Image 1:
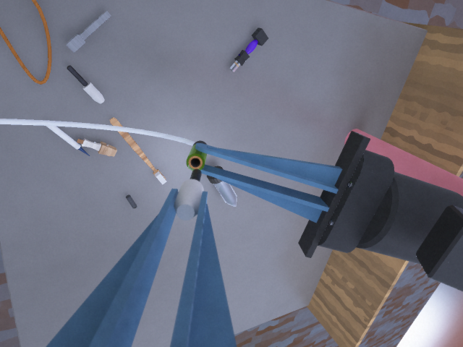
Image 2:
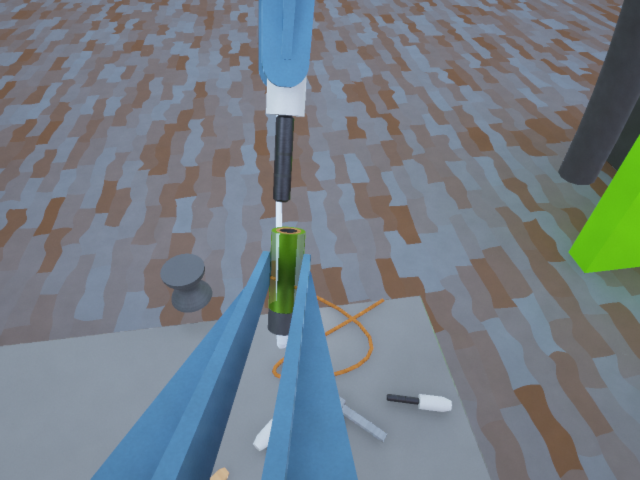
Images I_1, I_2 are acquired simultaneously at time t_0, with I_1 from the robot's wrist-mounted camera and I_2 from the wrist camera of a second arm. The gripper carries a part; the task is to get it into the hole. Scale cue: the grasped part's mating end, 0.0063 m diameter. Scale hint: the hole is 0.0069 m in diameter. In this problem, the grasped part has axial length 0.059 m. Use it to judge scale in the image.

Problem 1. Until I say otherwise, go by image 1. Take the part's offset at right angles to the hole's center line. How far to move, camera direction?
2.9 mm toward the camera.

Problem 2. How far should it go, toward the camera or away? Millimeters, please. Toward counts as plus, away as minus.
+2.9 mm

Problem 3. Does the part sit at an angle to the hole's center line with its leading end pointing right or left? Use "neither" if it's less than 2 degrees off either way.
neither

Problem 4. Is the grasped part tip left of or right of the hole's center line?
right
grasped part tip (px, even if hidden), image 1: (196, 172)
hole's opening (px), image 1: (195, 162)
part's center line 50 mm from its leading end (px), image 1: (187, 204)
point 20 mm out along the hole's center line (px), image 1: (192, 171)
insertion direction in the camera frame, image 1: [-0.02, -0.32, 0.95]
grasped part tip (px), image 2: (281, 201)
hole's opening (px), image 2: (288, 230)
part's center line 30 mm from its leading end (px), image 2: (285, 115)
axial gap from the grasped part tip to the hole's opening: 11.5 mm
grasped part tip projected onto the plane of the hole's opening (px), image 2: (280, 232)
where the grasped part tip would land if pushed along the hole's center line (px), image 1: (198, 167)

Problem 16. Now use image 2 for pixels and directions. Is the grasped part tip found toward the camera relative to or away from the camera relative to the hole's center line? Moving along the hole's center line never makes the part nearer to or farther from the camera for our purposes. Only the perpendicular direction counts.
toward

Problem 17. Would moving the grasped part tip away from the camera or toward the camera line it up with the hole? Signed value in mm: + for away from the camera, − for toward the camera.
2.7
